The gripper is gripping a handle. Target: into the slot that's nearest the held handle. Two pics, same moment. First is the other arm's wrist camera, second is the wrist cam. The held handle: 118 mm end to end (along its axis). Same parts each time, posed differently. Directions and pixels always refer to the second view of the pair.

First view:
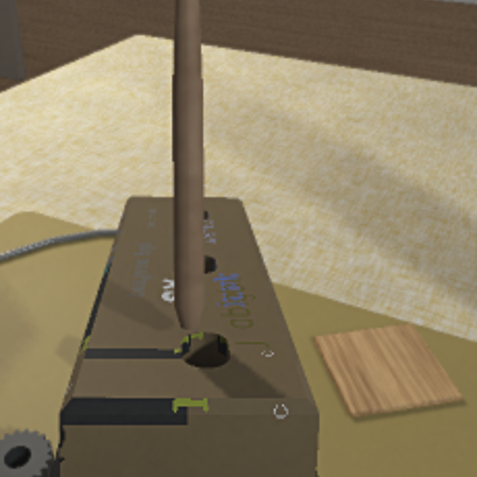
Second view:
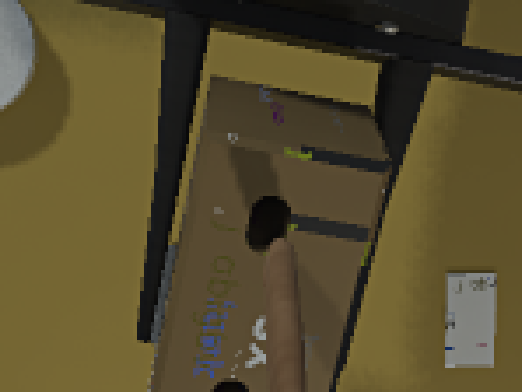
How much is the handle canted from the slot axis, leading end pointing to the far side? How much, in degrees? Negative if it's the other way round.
-5
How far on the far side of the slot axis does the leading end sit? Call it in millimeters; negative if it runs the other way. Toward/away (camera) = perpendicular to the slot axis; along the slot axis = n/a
4.4
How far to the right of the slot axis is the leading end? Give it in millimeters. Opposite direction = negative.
1.5
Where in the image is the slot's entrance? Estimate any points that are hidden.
(268, 225)

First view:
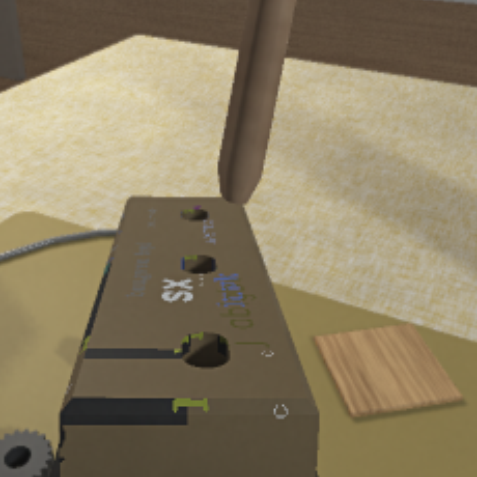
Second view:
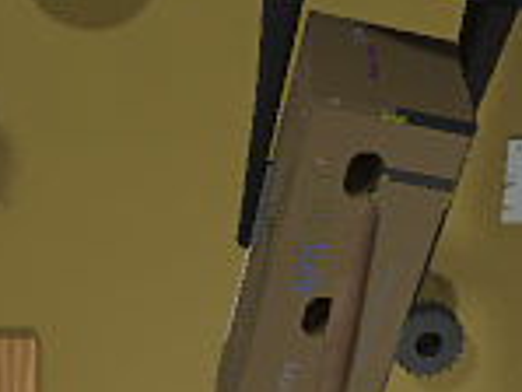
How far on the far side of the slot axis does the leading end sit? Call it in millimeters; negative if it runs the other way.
-10.1
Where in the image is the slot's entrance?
(363, 175)

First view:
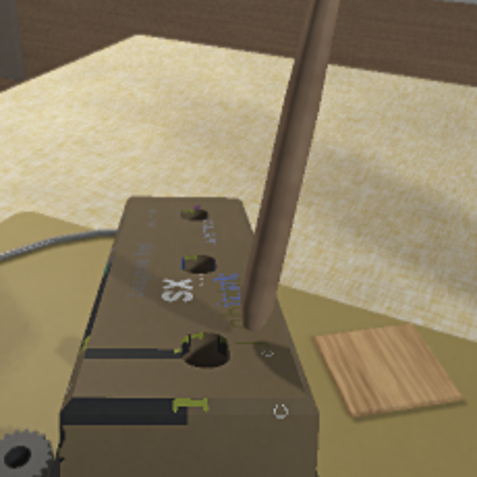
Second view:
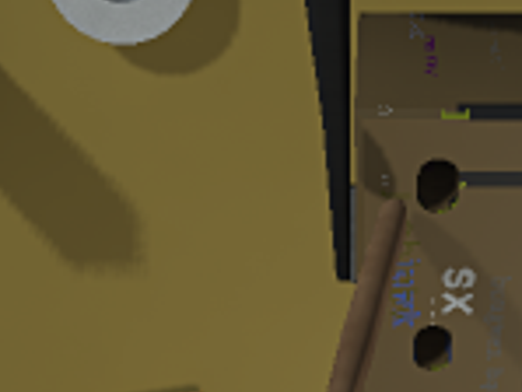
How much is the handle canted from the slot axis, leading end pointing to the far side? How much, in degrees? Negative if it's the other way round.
0
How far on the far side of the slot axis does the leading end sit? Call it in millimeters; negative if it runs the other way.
2.8
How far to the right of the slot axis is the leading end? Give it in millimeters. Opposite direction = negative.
-8.0
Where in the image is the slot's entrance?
(438, 186)

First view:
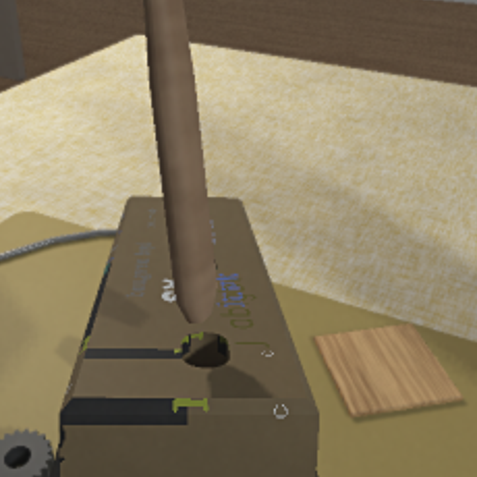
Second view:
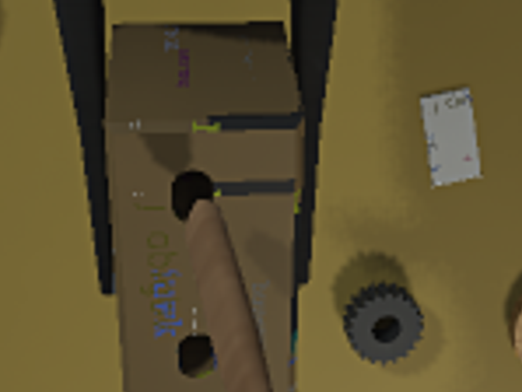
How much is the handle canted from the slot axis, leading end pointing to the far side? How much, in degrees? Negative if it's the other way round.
-1
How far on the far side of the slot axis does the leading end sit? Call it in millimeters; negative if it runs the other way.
-1.1
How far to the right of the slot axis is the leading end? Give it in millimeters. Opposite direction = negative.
1.2
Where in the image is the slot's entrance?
(193, 197)

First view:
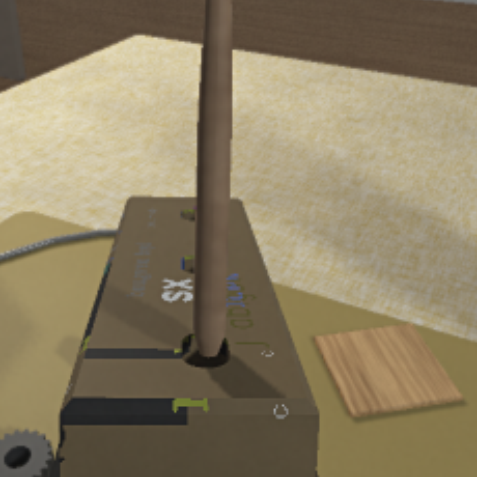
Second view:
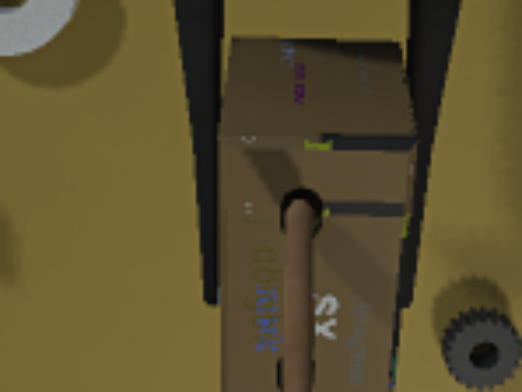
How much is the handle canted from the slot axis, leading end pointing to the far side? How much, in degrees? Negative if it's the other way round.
0
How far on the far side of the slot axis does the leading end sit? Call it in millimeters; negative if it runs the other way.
-1.2
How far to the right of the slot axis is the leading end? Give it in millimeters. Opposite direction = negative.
-0.4
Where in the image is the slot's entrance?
(301, 214)

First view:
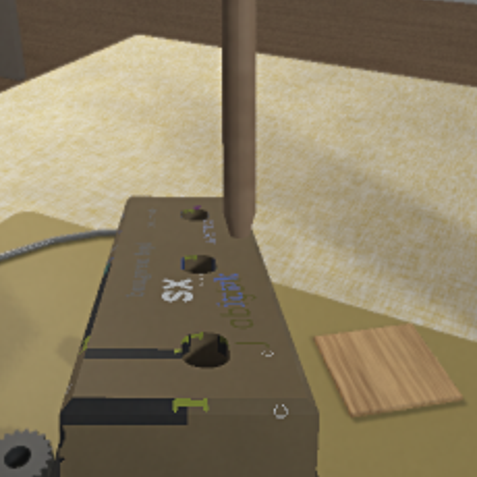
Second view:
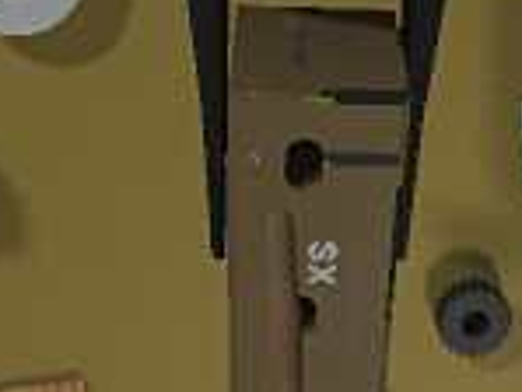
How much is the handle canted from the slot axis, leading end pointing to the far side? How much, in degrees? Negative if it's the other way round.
1
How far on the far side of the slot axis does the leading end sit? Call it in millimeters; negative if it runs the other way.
-0.2
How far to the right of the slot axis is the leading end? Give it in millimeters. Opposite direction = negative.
-5.0
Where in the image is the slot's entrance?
(304, 165)
